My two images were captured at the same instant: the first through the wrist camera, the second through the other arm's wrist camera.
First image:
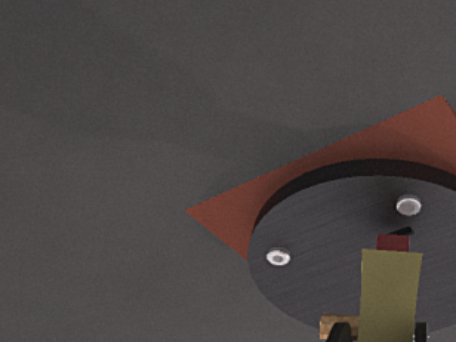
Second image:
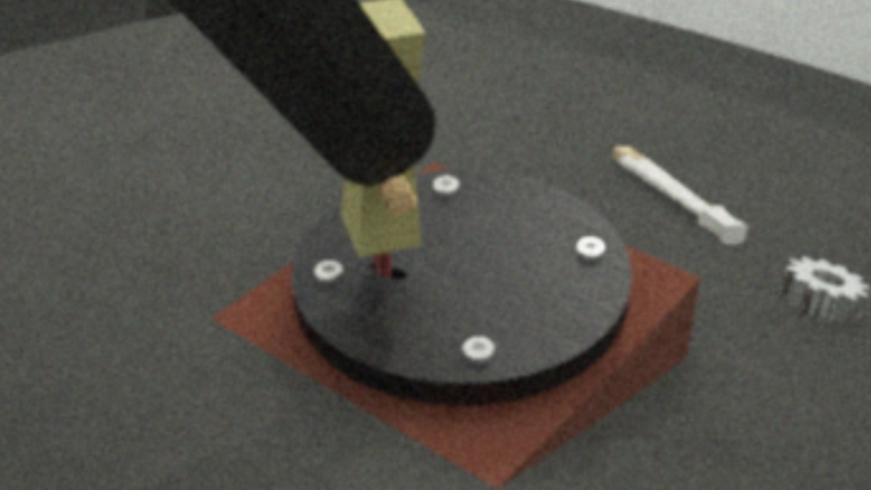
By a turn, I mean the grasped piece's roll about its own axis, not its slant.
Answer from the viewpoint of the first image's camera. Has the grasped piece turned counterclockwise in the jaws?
no
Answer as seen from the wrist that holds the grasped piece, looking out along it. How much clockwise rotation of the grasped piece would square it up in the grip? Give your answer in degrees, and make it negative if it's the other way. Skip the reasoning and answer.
-6.8
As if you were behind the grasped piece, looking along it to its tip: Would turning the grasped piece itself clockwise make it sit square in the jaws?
no
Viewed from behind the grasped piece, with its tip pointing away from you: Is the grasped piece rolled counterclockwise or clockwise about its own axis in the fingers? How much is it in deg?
6.8° clockwise
